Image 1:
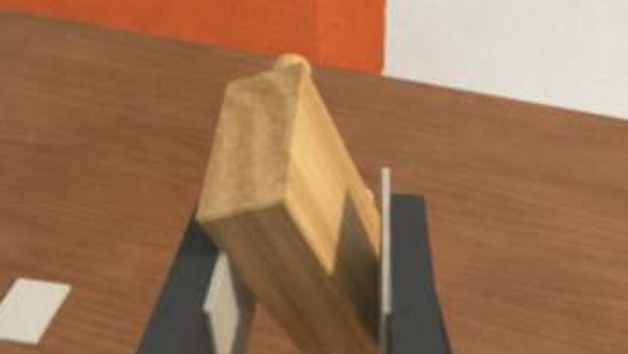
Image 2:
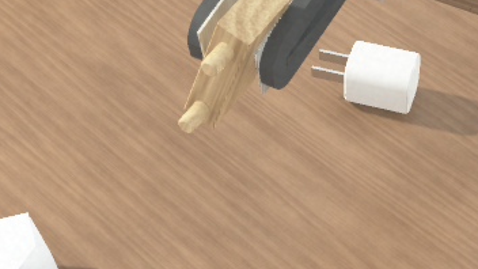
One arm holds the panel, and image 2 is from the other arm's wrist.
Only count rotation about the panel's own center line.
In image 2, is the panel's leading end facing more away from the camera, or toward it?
Toward
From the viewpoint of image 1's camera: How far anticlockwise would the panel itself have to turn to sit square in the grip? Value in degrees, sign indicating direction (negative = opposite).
-19.9
